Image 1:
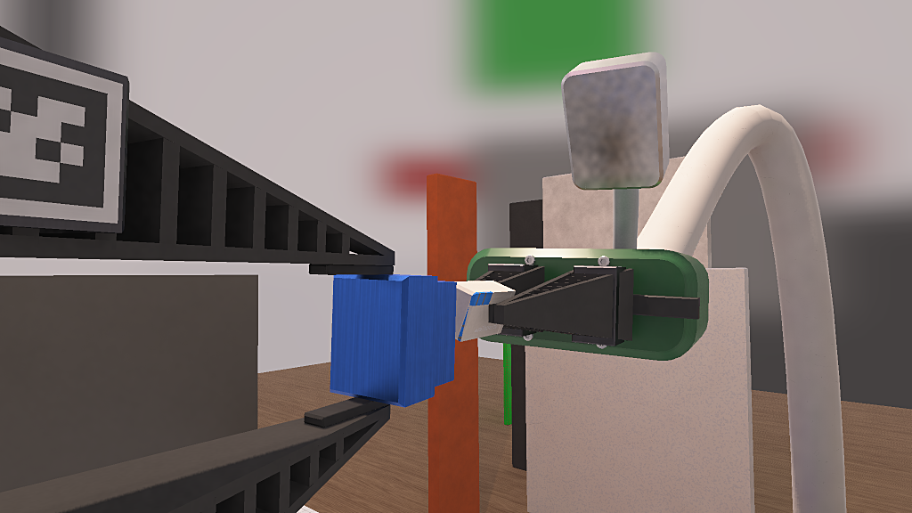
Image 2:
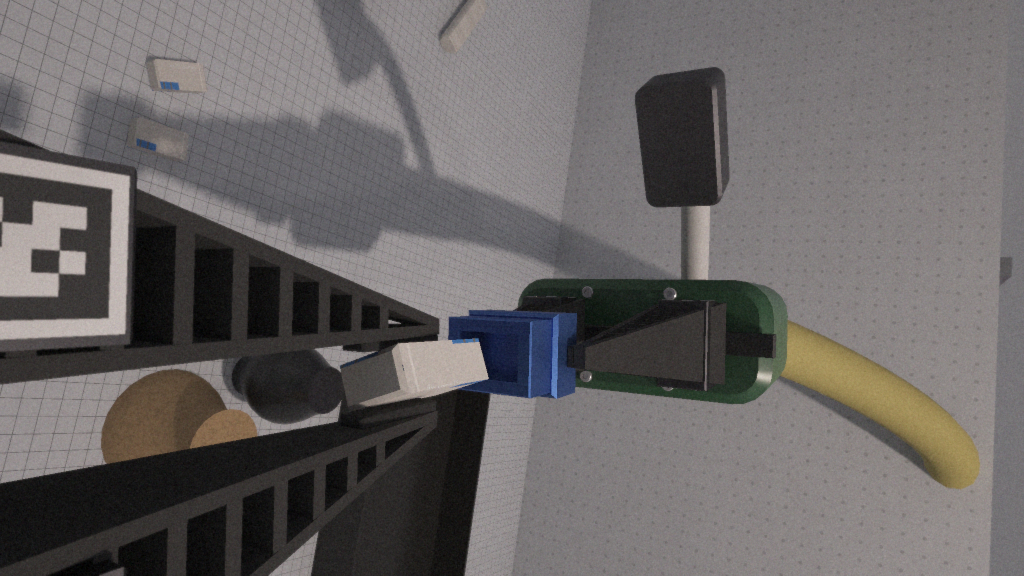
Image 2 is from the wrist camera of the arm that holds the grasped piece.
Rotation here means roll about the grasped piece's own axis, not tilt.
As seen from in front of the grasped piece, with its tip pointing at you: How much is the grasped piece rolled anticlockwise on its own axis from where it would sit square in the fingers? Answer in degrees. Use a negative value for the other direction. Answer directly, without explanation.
-19.7
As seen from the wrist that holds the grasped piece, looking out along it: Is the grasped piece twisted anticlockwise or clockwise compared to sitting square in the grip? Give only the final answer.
anticlockwise
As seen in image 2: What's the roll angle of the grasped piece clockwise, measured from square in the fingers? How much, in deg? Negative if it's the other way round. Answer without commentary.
-19.7
